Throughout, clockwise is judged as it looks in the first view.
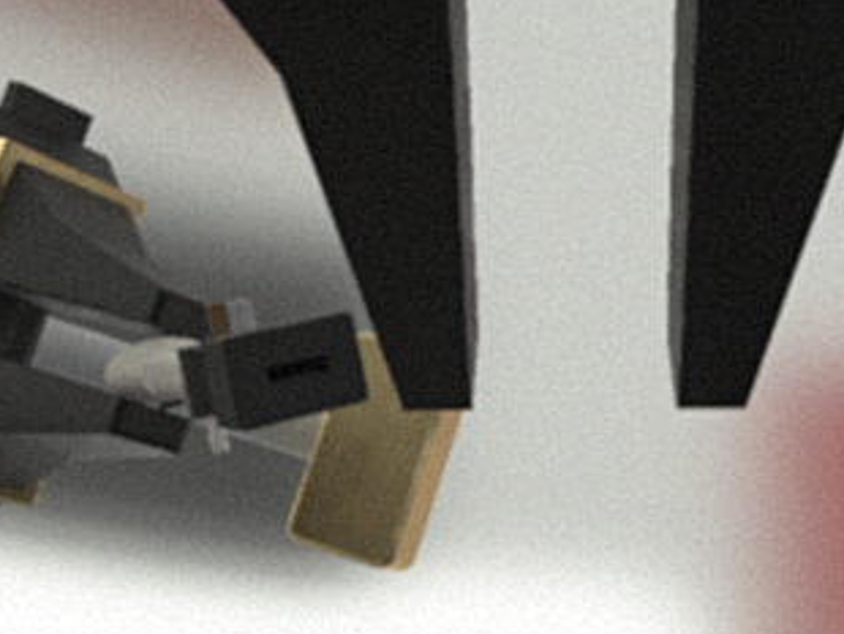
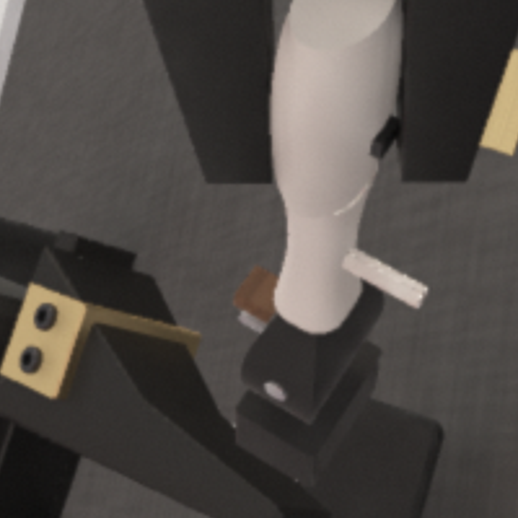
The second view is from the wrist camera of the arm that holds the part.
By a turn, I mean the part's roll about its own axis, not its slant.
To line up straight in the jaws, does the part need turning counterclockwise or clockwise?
Clockwise

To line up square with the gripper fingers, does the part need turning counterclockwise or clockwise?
Clockwise
